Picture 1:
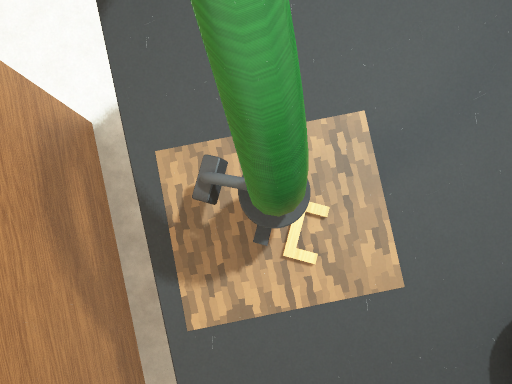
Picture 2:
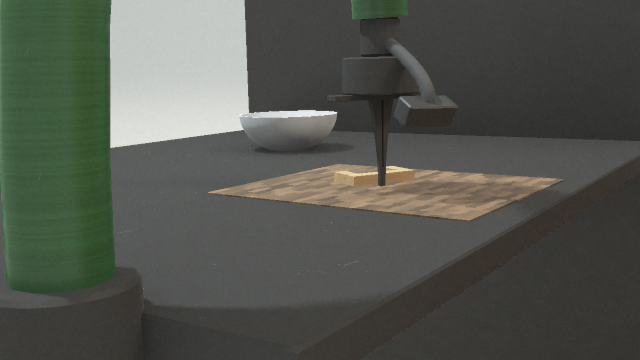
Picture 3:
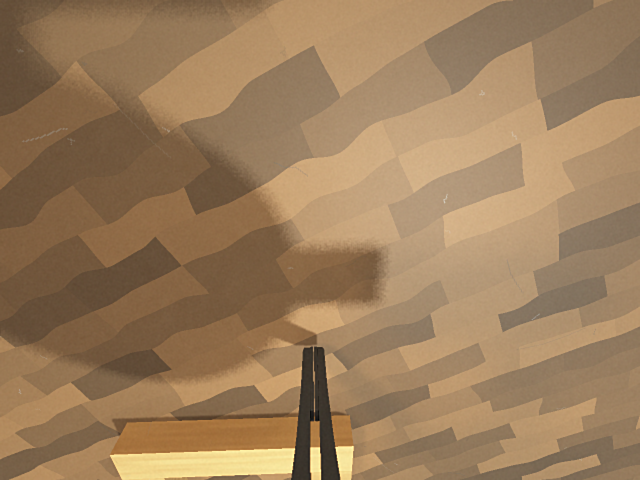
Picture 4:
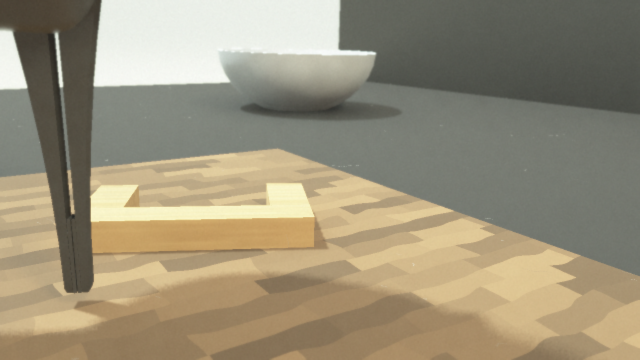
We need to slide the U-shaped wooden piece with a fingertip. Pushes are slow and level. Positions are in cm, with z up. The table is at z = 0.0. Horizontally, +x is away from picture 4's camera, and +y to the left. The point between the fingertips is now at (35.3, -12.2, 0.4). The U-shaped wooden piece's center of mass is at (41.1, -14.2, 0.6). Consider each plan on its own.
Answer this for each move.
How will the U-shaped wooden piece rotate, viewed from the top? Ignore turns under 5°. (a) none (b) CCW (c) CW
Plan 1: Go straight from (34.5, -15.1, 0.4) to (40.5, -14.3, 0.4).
a
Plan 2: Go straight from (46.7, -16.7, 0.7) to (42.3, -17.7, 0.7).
c
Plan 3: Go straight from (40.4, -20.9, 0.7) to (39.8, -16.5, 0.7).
c
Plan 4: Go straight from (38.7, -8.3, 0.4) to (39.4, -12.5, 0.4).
b
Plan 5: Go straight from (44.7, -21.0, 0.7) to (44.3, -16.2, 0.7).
b
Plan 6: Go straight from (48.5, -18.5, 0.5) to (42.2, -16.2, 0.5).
c
